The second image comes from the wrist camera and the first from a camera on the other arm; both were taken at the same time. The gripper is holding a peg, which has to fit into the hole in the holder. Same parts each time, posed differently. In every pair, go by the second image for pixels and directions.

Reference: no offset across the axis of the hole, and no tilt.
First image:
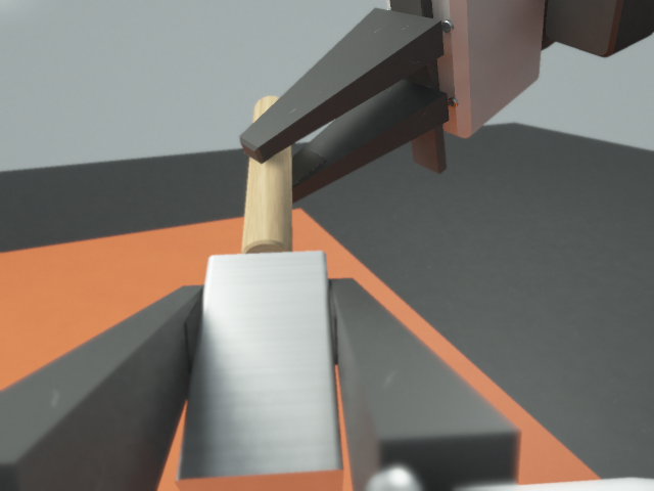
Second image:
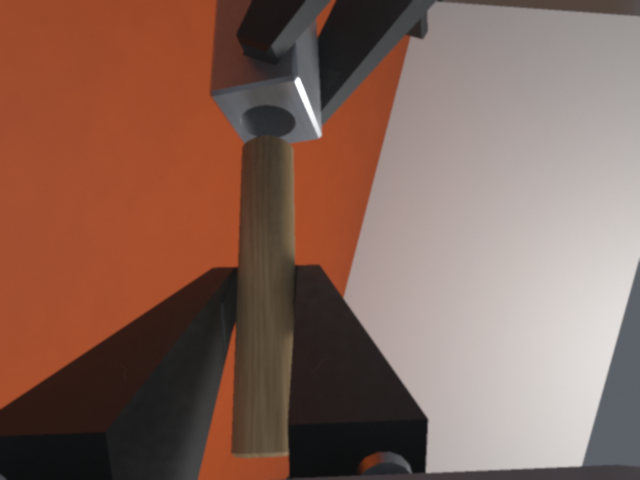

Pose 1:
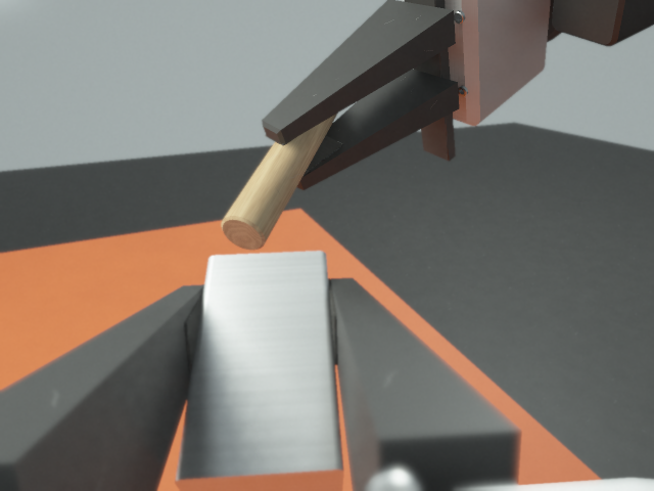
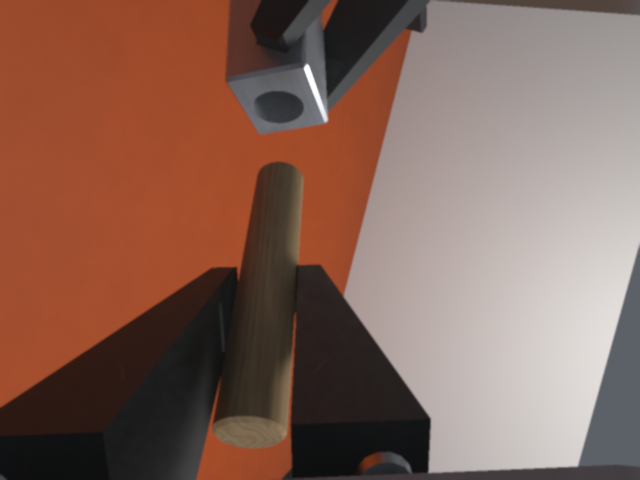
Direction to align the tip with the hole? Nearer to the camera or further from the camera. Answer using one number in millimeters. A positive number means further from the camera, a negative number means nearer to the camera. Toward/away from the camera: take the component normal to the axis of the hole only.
-9.0
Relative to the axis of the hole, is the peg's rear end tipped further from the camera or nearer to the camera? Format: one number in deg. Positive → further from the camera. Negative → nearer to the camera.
-22
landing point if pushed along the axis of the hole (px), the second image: [280, 123]

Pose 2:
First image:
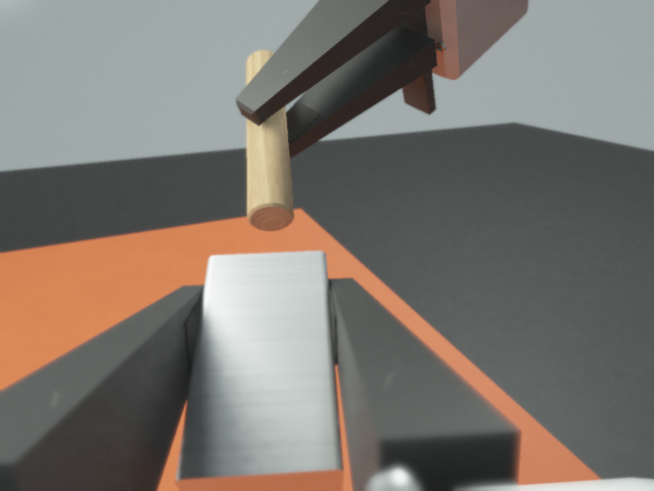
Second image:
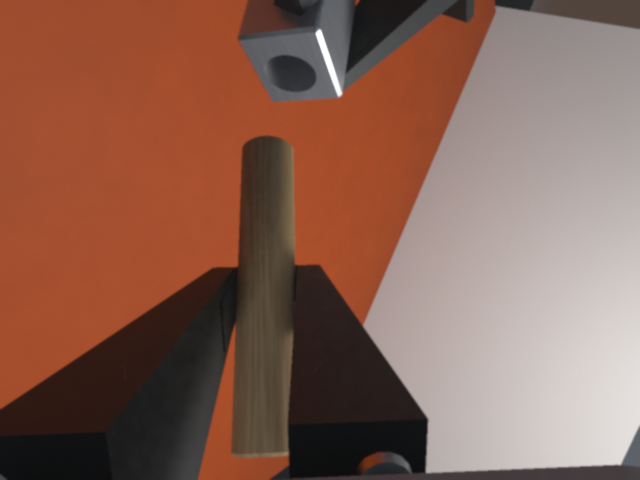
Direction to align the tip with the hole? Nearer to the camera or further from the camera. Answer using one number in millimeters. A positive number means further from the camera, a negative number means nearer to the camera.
-0.5
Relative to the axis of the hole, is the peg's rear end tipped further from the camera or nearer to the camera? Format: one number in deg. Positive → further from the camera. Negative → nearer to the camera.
-2
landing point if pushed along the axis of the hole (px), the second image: [284, 73]
